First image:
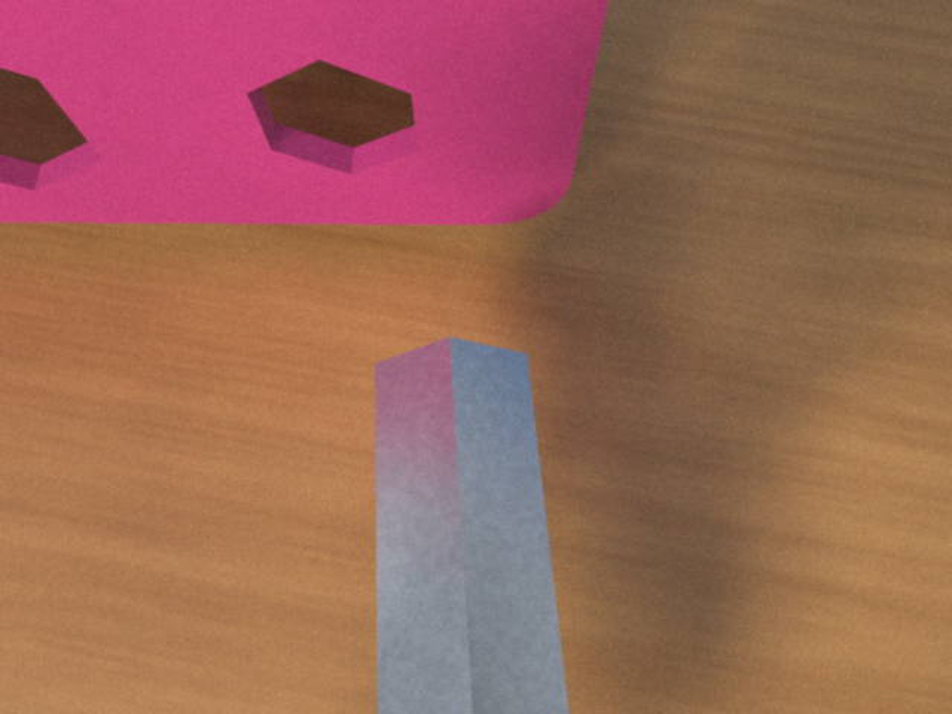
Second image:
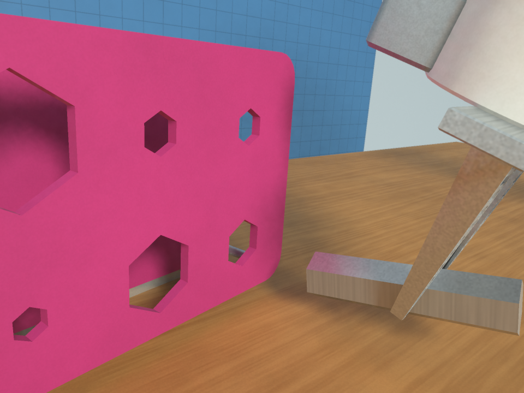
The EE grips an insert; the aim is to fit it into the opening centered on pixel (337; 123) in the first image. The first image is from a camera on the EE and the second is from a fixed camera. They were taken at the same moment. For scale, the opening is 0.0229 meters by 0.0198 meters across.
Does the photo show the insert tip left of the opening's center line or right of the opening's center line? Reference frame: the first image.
right

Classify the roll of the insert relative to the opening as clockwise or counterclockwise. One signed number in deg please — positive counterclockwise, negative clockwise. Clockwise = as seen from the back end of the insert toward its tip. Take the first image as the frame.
0

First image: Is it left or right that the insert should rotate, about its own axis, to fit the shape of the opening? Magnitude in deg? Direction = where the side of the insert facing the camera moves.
0 deg

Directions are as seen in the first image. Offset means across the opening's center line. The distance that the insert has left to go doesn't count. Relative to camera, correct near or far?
Near

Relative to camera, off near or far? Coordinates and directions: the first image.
Far

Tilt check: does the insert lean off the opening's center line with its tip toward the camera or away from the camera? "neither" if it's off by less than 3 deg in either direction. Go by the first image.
away

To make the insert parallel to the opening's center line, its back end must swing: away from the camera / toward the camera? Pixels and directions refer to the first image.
away
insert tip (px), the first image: (452, 378)
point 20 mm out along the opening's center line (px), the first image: (325, 264)
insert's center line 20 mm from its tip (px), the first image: (462, 535)
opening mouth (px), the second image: (243, 243)
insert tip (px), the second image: (316, 273)
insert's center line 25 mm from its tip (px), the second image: (369, 282)
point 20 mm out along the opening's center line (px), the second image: (278, 255)
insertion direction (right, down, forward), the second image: [-0.78, -0.21, 0.59]
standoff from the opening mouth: 30.9 mm
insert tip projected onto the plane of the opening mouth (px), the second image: (262, 254)
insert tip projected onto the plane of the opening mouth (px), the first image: (456, 168)

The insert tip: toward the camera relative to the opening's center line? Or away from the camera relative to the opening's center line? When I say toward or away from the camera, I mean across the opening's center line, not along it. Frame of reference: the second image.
away

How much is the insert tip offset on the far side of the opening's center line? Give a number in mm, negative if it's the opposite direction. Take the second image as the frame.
17.8
